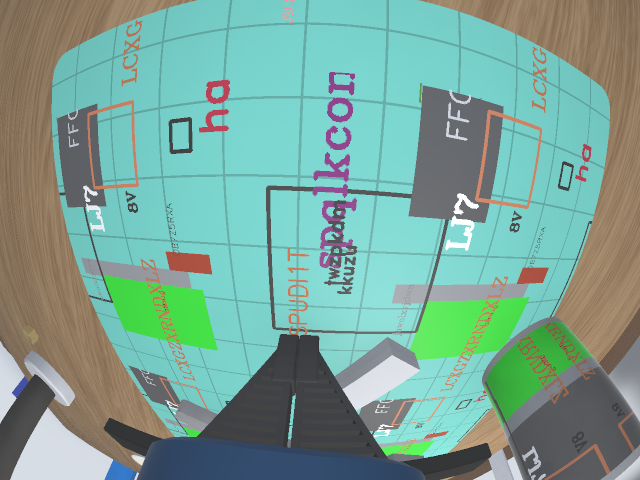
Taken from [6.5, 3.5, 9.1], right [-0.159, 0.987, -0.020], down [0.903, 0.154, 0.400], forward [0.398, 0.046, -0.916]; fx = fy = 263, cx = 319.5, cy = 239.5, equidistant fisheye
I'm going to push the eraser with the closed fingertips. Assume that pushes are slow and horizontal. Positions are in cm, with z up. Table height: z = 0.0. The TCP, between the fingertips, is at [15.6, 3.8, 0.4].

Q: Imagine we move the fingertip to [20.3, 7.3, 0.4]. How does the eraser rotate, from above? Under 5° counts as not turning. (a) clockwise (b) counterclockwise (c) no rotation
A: b
